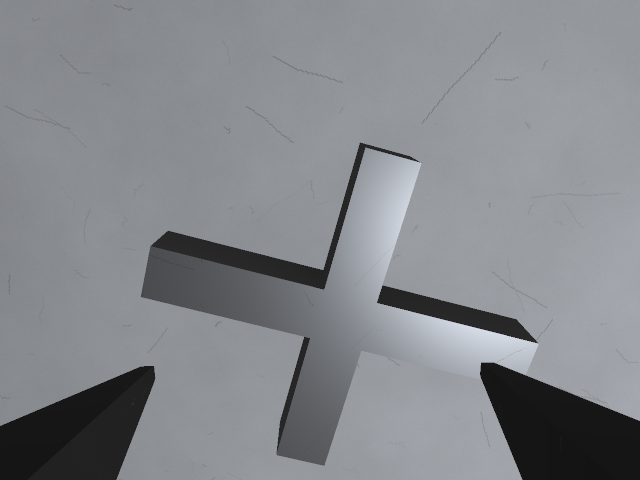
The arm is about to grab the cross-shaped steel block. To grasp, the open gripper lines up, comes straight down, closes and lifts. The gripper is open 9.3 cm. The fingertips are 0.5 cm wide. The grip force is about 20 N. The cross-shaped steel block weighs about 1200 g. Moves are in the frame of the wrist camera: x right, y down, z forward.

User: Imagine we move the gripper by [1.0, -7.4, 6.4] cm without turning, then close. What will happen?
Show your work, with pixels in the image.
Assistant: Open fingertips: [230, 151] and [455, 150]
Their height above the table: 0.6 cm
Way in: clear.
The fingers overlap it by 1.8 cm from their tips.
Width at the pads: 2.2 cm
Once gripped, the pads press on it head-on.
Weight: about 1200 g
Center of mass: [341, 308], 6.9 cm horizontally from the middle of where it's gripped
That's more twist than the pads can resist.
Answer: It swings in the fingers, since they grip too far from its center of mass.

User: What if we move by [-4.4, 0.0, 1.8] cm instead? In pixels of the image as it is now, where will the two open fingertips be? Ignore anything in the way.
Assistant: [34, 357] and [324, 354]
